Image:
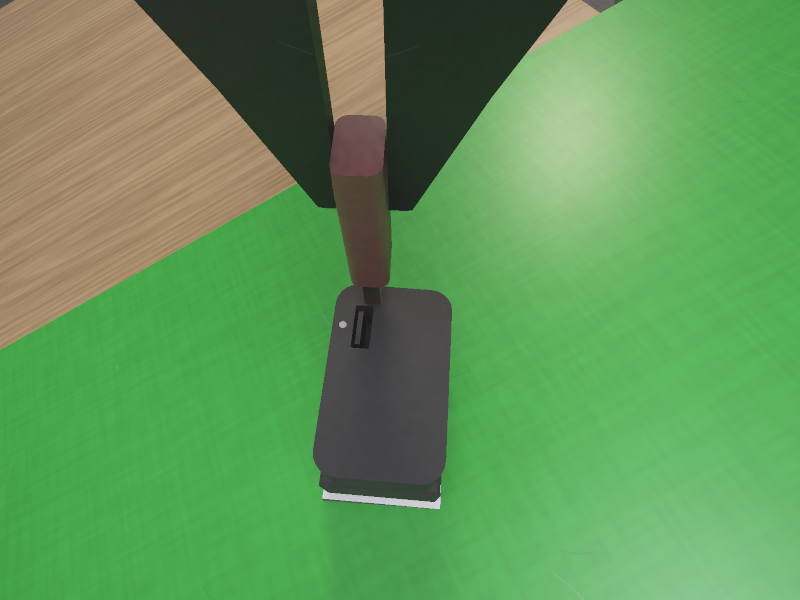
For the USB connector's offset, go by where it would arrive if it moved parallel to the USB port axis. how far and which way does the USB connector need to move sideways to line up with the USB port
4.6 mm left

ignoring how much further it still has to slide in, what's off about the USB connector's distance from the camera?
it's too far

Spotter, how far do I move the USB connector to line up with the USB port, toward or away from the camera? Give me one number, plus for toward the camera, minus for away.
+10.9 mm

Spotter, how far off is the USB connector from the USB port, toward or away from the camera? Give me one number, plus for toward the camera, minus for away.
-10.9 mm

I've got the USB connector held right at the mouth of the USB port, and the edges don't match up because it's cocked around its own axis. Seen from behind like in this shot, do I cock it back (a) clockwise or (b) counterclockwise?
a

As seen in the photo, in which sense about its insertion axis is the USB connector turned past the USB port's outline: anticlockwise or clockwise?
anticlockwise
